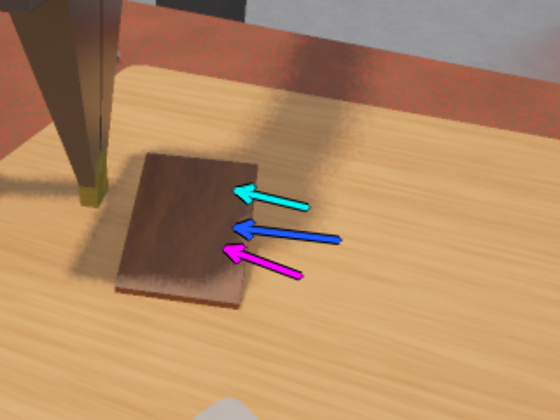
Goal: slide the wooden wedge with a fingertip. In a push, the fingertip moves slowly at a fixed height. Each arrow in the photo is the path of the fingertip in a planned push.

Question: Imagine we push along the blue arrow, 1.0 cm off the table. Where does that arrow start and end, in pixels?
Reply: From (338, 240) to (236, 227)

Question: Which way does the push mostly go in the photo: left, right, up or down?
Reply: left

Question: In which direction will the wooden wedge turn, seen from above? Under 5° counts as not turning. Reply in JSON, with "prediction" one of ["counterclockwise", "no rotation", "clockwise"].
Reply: {"prediction": "no rotation"}
